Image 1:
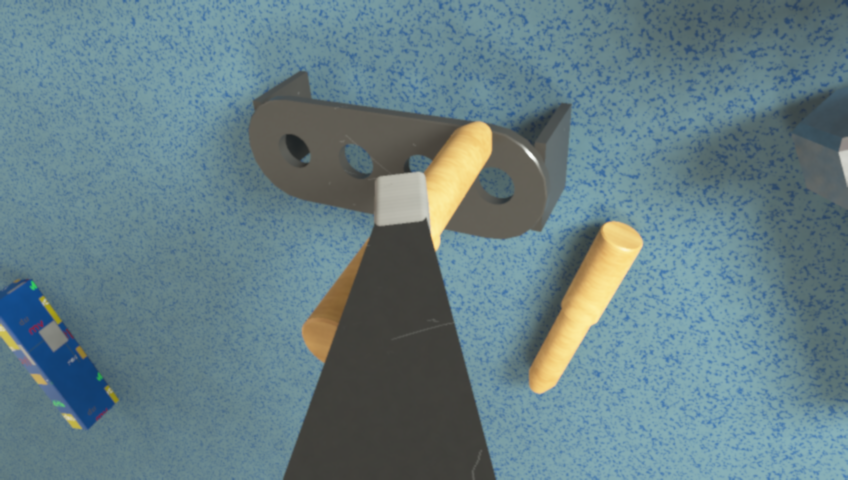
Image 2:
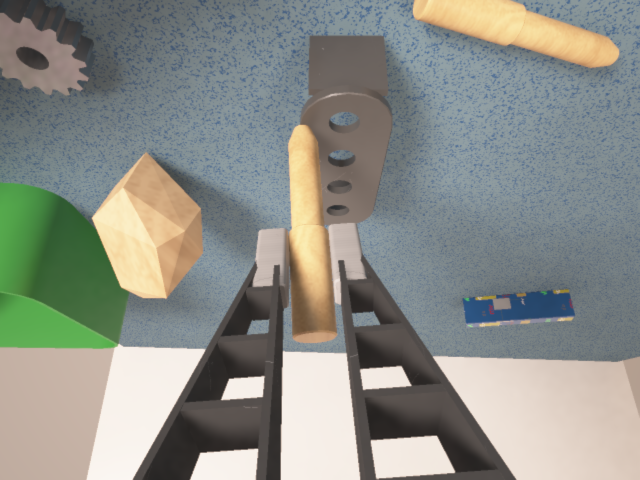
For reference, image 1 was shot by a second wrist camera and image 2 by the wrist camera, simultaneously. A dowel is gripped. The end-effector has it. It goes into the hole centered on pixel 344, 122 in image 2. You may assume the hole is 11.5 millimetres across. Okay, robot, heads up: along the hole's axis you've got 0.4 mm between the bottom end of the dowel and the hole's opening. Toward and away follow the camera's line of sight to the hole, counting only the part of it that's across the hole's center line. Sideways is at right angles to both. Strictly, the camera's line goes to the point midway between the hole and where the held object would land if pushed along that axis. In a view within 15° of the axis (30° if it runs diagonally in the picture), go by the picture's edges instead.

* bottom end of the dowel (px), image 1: (479, 132)
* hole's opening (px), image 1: (494, 186)
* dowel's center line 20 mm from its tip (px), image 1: (451, 173)
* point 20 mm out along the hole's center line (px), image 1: (467, 224)
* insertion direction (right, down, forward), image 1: [0.41, -0.54, 0.74]
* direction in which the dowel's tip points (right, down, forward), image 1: [0.39, -0.60, 0.70]
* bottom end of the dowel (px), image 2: (302, 130)
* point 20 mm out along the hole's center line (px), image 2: (345, 168)
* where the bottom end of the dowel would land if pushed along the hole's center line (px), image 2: (302, 129)
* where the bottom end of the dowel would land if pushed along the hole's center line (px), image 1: (480, 131)

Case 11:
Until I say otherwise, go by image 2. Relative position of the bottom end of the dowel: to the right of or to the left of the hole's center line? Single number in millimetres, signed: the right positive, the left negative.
-15.6

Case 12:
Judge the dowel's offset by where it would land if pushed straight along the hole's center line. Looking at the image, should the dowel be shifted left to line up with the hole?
No

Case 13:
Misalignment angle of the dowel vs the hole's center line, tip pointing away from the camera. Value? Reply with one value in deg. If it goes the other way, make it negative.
1

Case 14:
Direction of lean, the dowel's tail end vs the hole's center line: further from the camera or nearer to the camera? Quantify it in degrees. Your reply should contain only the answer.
nearer, 1°

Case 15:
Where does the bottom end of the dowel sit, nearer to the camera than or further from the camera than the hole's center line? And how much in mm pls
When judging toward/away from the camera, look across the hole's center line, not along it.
further, 3.9 mm

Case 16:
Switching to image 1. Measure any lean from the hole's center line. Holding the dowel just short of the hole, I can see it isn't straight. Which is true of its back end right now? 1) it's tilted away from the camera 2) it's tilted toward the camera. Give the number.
1

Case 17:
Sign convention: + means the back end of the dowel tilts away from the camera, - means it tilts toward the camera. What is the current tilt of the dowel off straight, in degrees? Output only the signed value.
+3
